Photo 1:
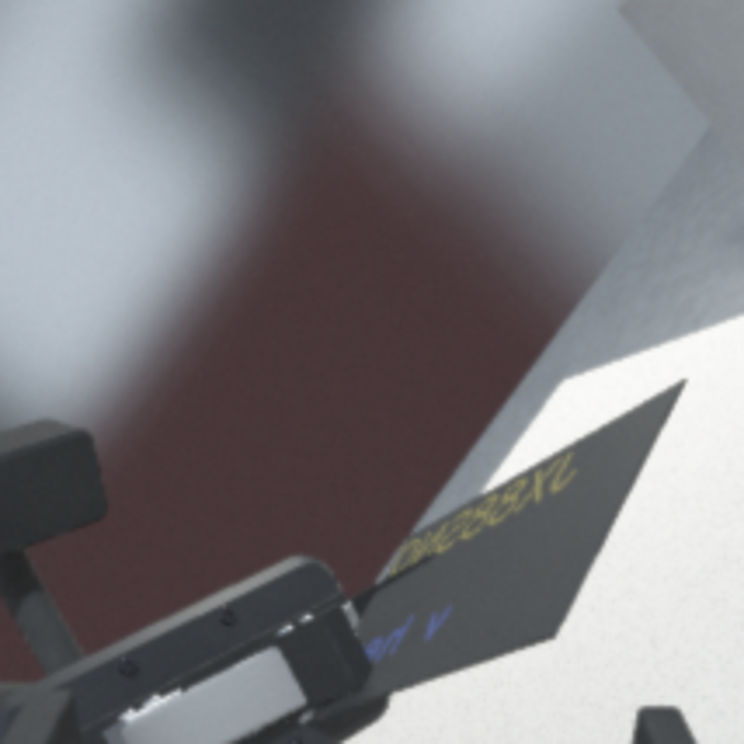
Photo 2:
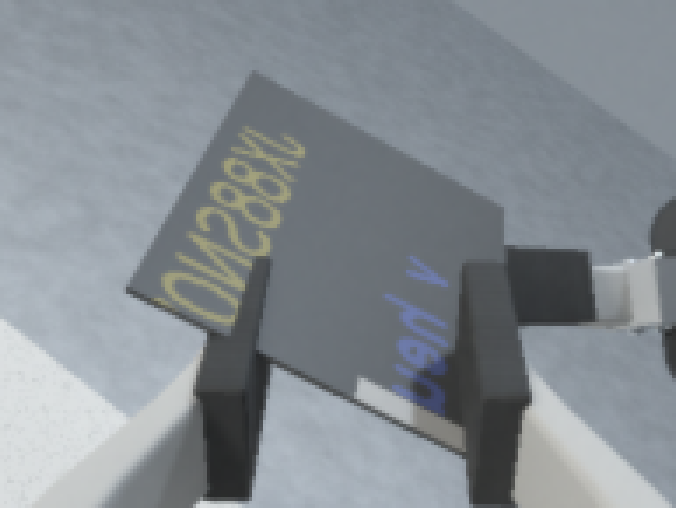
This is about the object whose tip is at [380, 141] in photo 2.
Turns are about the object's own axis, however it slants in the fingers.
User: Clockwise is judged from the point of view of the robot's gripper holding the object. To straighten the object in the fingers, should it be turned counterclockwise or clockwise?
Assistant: Counterclockwise
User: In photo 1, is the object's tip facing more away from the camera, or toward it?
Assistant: Toward
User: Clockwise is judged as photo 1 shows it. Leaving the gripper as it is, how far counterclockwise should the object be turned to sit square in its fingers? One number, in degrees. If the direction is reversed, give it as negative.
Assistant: -27
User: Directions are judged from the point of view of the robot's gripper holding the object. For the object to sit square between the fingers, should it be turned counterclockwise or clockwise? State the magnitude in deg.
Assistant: Counterclockwise, 27 degrees
